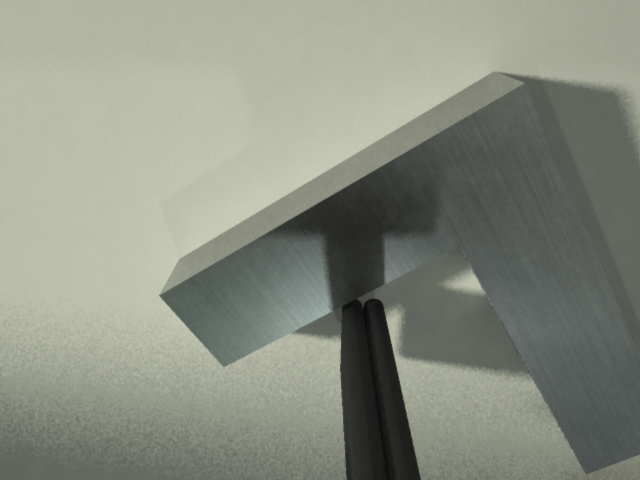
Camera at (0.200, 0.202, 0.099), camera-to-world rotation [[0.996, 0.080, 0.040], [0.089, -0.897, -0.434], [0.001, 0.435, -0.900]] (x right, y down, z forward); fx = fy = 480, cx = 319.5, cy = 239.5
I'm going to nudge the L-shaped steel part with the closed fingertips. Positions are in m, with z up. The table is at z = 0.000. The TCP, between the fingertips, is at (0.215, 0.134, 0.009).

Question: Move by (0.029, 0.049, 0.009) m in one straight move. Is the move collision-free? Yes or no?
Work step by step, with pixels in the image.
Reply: Path of the gripper's tip: (360, 335) to (568, 152)
Height above the table: 0.009 m to 0.017 m
After 0.007 m, a finger hits the L-shaped steel part at (369, 291).
Answer: No
